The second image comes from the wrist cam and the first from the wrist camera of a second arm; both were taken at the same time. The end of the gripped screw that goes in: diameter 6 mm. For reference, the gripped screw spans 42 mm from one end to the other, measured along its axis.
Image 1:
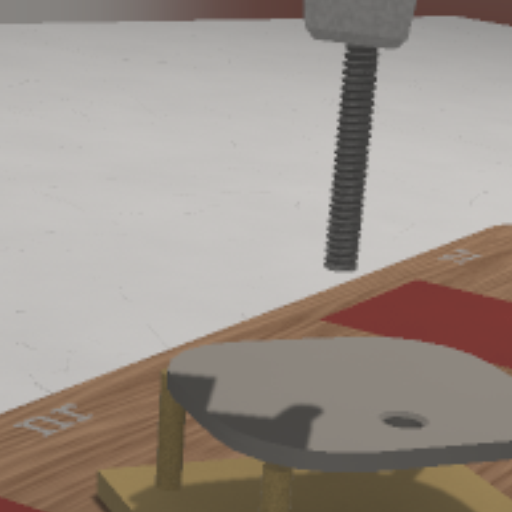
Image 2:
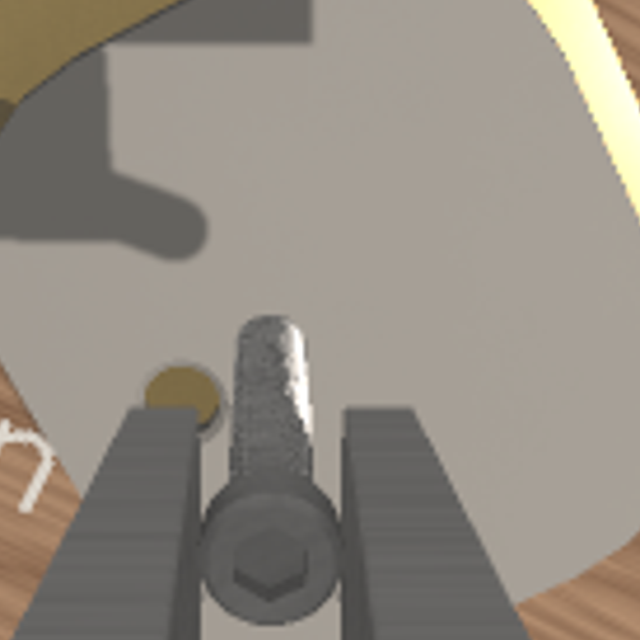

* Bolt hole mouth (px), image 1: [403, 419]
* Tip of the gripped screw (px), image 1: [340, 268]
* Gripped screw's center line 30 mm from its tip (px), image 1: [358, 84]
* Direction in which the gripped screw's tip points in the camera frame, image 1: [-0.11, 0.89, 0.45]
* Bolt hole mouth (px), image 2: [181, 405]
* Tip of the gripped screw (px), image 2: [270, 347]
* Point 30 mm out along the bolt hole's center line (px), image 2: [167, 535]
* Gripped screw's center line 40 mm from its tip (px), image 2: [270, 549]
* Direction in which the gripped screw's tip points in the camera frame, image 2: [0.00, -0.42, 0.91]
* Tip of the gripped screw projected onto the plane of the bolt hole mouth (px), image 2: [270, 265]
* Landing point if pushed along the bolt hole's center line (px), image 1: [327, 395]
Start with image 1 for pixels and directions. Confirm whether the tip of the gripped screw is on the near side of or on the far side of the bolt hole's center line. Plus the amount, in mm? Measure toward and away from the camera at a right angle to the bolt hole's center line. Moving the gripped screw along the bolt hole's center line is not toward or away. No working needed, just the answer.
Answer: Far side, 8.0 mm
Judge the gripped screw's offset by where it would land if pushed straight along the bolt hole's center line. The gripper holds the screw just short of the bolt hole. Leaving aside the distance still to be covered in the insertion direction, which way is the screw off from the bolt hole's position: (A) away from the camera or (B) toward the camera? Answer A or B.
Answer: A
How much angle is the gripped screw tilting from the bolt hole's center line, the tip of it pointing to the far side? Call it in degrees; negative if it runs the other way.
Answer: 0
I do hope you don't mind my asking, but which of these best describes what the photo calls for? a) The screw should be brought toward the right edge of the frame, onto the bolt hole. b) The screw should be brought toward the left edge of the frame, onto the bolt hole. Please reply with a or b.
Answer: a
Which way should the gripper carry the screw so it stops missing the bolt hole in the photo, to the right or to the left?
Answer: It should carry it to the right.
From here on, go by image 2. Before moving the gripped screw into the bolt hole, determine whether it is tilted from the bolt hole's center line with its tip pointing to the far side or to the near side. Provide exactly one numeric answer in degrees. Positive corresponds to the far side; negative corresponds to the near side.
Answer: 0
